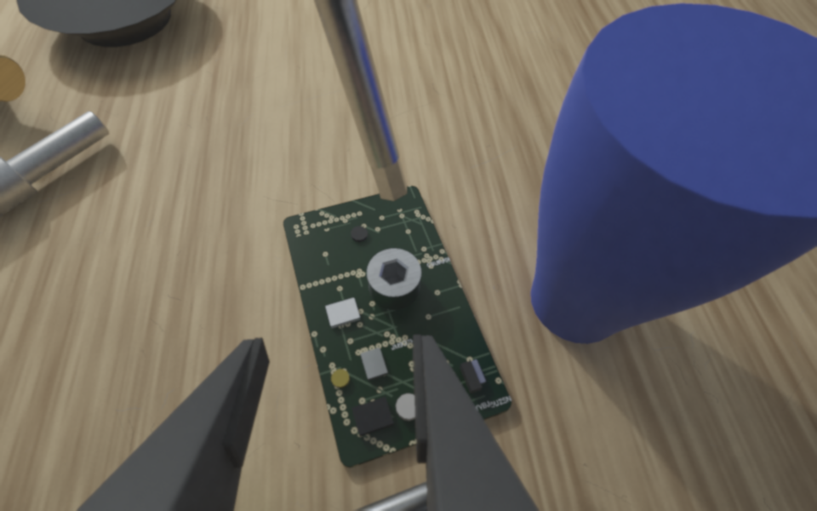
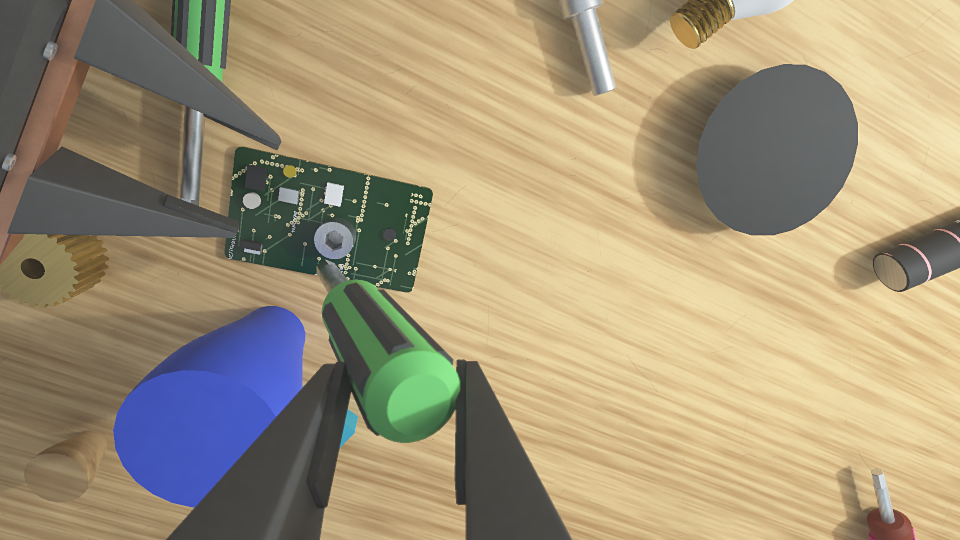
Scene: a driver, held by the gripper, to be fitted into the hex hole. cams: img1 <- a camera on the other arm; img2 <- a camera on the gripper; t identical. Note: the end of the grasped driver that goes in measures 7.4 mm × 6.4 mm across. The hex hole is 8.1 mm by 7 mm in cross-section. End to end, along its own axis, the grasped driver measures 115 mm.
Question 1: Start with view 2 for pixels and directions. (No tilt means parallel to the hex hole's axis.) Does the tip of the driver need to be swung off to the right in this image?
Yes.
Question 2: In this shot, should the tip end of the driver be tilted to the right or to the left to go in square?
It should be tilted to the right.
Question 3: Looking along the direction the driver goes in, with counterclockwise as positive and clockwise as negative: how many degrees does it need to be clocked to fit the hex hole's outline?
-14.2°
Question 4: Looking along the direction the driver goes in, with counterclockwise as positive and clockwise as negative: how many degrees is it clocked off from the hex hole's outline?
14.2°
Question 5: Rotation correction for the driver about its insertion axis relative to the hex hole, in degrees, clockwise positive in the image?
+14.2
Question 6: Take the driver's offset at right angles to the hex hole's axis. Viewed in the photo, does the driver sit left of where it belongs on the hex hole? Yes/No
No
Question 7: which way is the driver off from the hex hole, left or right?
right
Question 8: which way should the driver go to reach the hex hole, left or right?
left
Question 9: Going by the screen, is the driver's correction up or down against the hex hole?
The correction is up on the screen.
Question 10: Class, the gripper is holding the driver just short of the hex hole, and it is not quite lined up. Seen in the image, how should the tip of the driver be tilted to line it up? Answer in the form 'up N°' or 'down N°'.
up 4.2°
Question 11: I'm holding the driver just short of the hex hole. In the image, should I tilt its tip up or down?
Up
